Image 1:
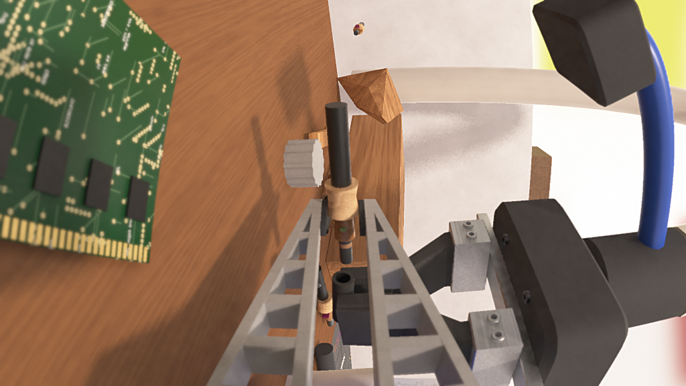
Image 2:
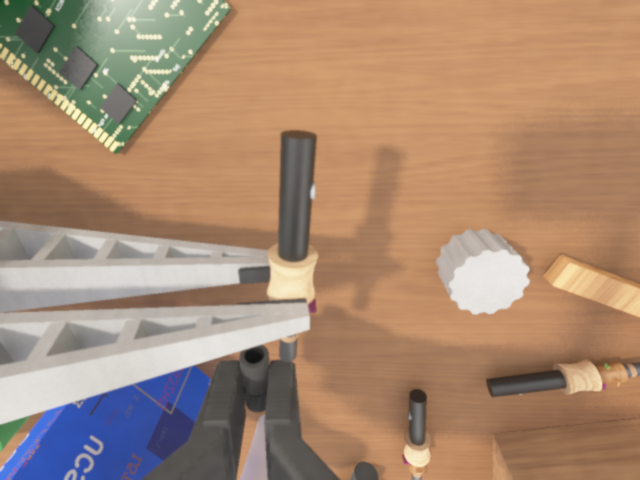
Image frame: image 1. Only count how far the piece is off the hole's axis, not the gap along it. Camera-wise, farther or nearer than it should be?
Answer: Farther
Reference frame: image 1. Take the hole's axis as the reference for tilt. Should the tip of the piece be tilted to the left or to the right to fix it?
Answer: The tip should be tilted to the left.
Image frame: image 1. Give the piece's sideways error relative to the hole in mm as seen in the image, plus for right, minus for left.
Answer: +1.1 mm
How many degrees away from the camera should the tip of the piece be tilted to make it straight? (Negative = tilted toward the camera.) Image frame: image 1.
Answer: 3°
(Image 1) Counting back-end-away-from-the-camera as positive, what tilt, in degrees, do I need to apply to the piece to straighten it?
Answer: -3 degrees
